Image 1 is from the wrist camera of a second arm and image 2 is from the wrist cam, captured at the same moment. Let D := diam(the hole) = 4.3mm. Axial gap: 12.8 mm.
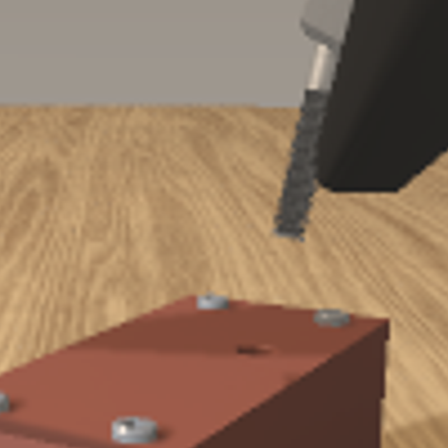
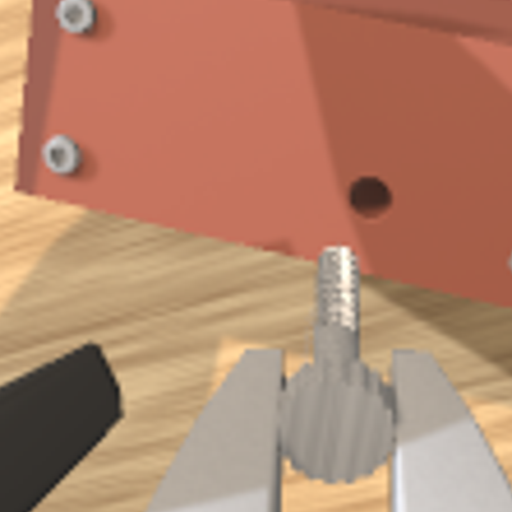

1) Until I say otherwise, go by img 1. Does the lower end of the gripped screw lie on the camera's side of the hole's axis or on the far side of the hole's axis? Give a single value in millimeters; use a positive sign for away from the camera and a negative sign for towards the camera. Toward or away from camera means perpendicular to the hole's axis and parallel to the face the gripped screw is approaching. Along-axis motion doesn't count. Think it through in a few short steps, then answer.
Img 1: leading end at (287, 237), hole at (256, 350)
Img 2: leading end at (338, 263), hole at (370, 199)
Let g be the gap along the axis, d the offset away from img 1's camera, and s the offset to the right in img 1
s ≈ 2.7 mm
In img 1 it looks 12.2 mm out along the axis: 0.97 g + 0.25 d = 12.2
In img 2 it looks 6.6 mm out along the axis: 0.35 g - 0.72 d + 0.6 s = 6.6
Solving: g = 12.8 mm, d = -0.7 mm
=> -0.7
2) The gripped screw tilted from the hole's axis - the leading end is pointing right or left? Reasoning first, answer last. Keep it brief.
Leading end at (287, 237)
10 mm back along its center line: (309, 145)
If it were straight, that would be at (292, 143)
The difference has a component of 17.6 px right
At about 9.65 px/mm, that's 17.6 / 9.65 = 1.8 mm
Its back end leans asin(1.8 / 10) = 10° that way, so its leading end points left
=> left
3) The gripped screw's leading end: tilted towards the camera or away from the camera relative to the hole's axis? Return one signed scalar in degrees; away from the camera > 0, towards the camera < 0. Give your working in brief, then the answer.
If it were straight, the gripped screw would be seen about 81° from end-on
It's seen about 92° from end-on
Its back end leans 92 - 81 = 11° away from the camera, so its leading end points towards the camera
=> -11
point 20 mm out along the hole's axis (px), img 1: (265, 168)
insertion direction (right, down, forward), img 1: [0.00, 0.97, 0.25]
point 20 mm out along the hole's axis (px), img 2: (321, 258)
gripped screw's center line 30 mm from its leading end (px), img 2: (335, 431)
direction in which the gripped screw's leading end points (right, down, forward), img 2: [0.00, -0.44, 0.90]
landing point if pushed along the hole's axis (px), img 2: (367, 225)
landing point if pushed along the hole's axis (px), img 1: (281, 353)
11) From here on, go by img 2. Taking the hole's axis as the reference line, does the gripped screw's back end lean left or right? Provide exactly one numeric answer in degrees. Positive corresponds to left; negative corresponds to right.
-13
